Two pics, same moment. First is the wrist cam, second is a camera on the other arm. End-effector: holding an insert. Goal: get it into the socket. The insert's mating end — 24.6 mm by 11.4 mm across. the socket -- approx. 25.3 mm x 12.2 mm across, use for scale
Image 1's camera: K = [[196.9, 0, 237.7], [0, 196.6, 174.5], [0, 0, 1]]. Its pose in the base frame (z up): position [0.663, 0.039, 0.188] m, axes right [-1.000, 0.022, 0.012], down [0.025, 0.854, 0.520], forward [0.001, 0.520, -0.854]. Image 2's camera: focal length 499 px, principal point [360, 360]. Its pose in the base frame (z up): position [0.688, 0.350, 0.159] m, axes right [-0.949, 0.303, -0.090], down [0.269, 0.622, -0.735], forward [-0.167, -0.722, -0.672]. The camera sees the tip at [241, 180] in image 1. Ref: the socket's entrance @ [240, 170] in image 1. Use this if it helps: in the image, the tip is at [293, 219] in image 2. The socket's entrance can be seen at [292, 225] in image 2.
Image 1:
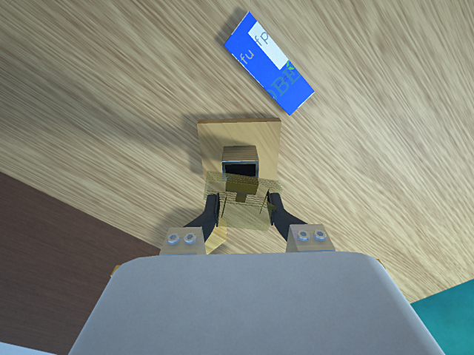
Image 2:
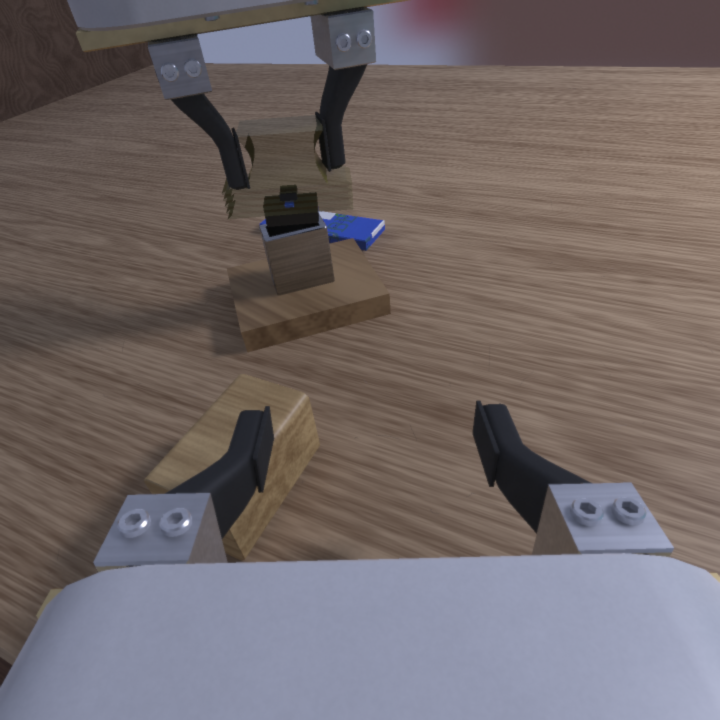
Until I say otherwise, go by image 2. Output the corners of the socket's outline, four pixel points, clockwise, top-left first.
[265, 226], [314, 215], [320, 225], [269, 237]
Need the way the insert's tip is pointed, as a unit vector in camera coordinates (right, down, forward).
[0.05, 0.74, 0.67]
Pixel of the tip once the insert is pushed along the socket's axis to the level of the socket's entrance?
[295, 231]
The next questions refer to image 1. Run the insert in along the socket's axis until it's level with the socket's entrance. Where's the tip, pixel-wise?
[241, 176]
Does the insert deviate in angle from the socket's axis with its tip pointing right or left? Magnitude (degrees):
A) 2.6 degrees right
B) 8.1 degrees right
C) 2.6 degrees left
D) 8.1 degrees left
C
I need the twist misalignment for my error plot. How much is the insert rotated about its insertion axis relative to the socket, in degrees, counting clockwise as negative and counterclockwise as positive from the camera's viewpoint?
-12.8°
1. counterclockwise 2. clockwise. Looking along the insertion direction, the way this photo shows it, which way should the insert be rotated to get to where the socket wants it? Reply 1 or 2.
1
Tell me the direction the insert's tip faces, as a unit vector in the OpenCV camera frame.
[-0.06, -0.52, 0.85]
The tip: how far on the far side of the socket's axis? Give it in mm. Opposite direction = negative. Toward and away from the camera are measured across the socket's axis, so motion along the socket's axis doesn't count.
6
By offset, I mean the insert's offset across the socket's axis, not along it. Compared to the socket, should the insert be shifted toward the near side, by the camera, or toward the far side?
Toward the near side, 6 mm.
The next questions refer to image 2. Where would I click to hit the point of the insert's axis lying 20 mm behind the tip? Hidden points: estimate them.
[287, 178]
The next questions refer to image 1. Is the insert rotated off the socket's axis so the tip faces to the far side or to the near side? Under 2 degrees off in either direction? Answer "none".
none
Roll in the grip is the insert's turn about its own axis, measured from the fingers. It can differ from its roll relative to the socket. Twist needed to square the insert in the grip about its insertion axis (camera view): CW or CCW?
CCW
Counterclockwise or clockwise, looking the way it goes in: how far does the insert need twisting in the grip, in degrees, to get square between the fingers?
counterclockwise, 12.8 degrees
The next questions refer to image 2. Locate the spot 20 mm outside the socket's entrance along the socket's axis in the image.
[284, 186]
